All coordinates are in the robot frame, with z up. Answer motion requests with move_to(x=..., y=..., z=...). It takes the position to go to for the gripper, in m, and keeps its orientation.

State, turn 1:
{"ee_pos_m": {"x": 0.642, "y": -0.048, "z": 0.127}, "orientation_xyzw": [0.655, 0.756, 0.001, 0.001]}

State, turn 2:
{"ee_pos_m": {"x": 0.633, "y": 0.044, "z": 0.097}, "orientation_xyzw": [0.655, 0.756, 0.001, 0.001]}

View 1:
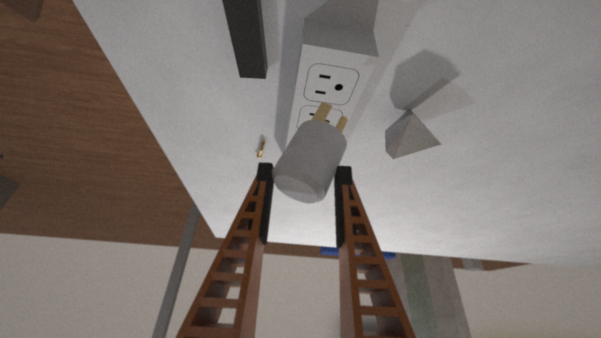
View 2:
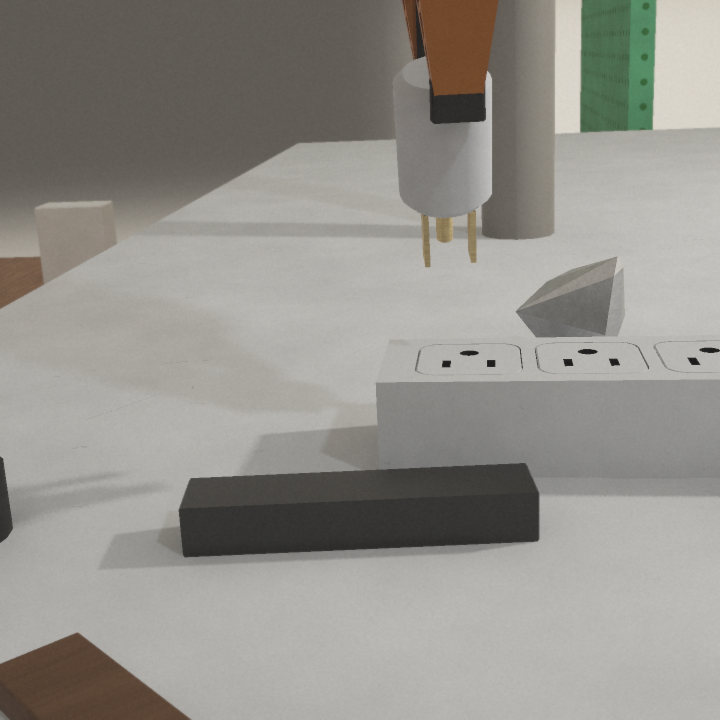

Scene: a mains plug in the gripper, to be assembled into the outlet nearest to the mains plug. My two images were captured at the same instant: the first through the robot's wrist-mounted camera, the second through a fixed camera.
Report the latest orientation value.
[0.655, 0.756, 0.001, 0.001]
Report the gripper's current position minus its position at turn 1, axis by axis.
{"x": -0.009, "y": 0.092, "z": -0.030}
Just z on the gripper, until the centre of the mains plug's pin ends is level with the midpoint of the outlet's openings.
move_to(x=0.633, y=0.044, z=0.065)
